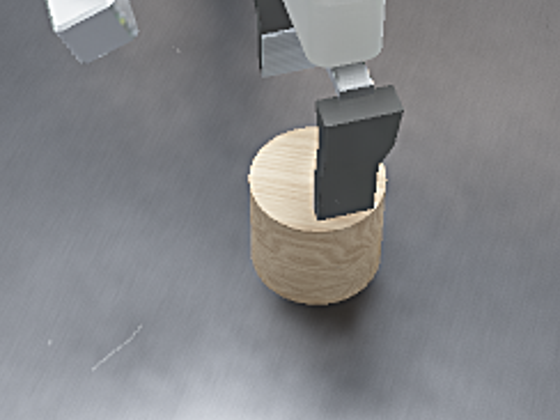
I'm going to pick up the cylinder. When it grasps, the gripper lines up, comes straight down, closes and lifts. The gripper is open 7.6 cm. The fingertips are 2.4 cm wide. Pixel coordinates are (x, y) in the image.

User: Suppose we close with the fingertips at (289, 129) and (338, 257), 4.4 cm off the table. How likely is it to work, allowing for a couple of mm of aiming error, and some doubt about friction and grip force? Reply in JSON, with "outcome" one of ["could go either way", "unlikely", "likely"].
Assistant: {"outcome": "likely"}
